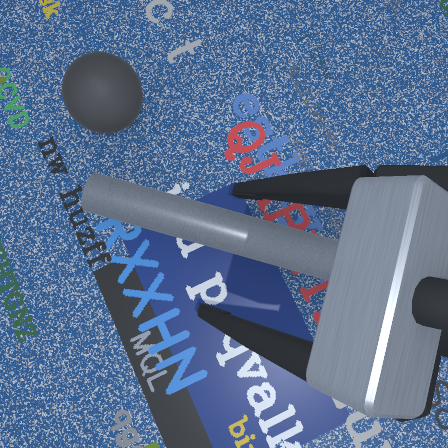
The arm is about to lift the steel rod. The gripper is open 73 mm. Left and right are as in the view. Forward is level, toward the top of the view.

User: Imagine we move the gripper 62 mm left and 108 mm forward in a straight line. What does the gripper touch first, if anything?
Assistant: The steel rod
